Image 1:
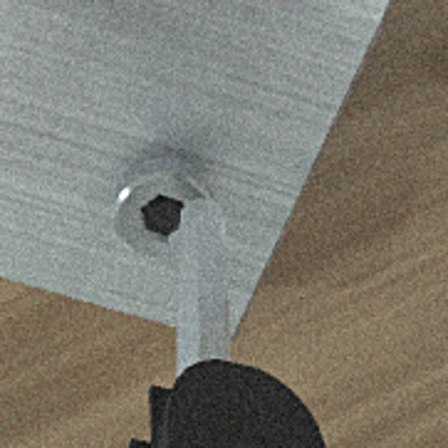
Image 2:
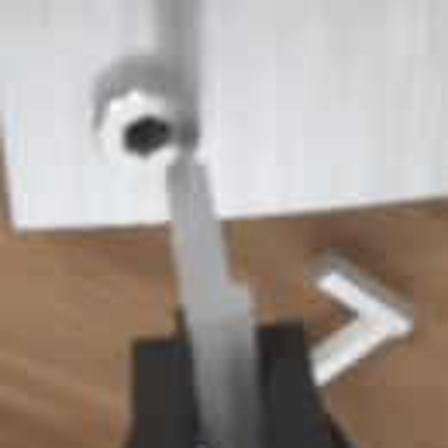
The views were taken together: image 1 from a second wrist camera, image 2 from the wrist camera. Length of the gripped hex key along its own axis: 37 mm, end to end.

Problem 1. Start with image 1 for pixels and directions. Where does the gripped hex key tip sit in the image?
(202, 216)
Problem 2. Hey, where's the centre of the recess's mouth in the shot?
(164, 218)
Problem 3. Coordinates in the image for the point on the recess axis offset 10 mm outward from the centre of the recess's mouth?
(170, 293)
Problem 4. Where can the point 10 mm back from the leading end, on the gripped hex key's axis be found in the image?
(203, 287)
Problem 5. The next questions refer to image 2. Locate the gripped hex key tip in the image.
(185, 174)
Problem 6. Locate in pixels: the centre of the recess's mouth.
(148, 138)
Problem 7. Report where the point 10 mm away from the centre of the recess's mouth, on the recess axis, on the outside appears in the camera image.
(152, 205)
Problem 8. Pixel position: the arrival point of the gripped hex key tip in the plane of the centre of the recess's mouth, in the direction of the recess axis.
(184, 157)
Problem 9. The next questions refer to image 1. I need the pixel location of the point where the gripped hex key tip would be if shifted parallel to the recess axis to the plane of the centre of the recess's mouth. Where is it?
(200, 199)
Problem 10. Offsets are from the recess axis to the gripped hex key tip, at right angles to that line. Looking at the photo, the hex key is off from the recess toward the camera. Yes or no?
Yes
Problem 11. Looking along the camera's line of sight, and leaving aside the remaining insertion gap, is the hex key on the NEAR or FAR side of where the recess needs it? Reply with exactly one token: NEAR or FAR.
NEAR
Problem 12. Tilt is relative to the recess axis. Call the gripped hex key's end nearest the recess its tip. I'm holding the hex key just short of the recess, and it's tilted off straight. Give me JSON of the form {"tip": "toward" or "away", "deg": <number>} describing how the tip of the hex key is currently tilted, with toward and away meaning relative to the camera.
{"tip": "away", "deg": 4}
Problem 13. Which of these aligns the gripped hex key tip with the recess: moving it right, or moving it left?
left
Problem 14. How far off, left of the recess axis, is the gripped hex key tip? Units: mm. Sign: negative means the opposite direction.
-3.8
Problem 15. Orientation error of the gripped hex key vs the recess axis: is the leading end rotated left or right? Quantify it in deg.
5° right
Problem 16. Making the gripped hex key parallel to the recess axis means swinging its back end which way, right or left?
right
